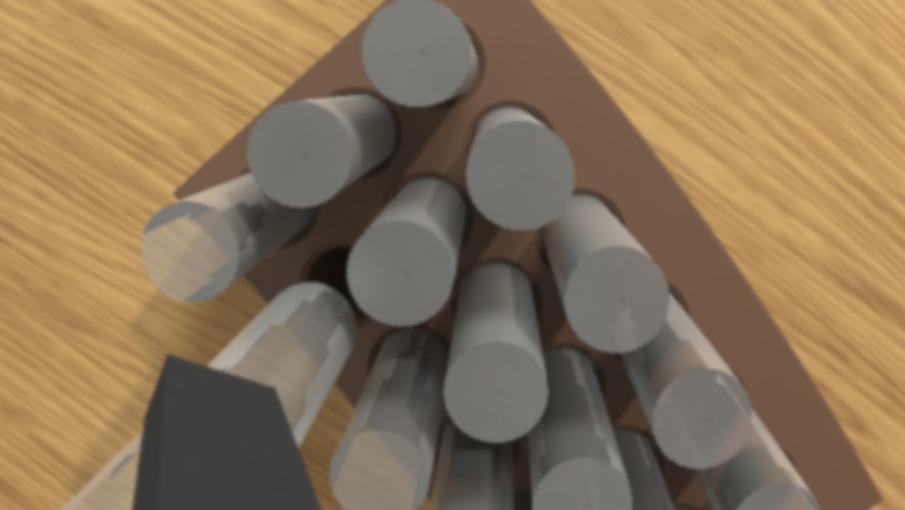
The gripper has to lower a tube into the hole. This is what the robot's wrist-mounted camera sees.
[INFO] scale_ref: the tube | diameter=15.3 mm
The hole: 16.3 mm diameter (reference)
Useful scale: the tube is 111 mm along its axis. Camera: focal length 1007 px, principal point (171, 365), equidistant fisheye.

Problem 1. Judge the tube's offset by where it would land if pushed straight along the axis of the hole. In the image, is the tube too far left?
No
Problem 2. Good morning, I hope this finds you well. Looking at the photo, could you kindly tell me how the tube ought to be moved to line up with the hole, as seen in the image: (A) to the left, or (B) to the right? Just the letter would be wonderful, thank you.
A
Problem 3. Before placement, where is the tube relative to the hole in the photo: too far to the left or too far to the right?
It's too far to the right.
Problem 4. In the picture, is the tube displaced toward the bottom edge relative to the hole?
No
